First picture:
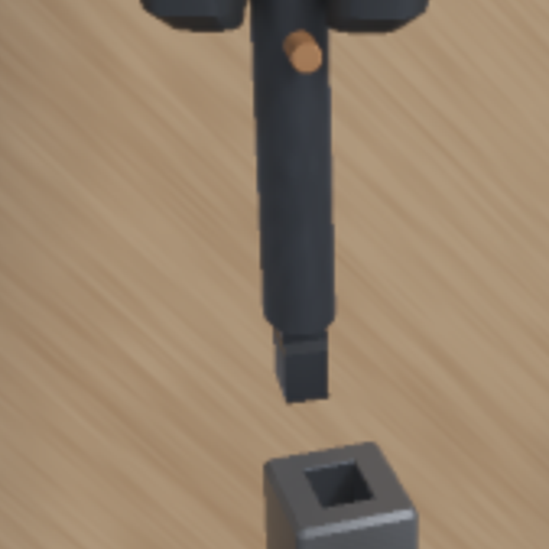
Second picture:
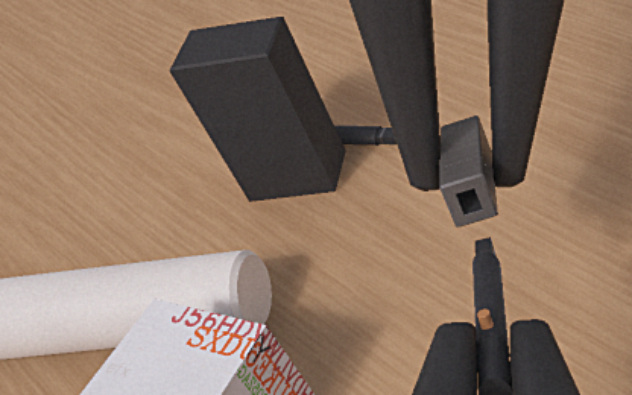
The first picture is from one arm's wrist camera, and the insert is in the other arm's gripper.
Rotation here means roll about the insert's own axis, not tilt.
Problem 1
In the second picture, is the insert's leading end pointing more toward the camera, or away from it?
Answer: Away
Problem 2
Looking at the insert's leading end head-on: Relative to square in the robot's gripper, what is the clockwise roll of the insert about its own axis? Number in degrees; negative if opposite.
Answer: 12
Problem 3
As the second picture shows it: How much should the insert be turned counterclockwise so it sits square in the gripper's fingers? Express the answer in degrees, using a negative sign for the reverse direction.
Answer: -12
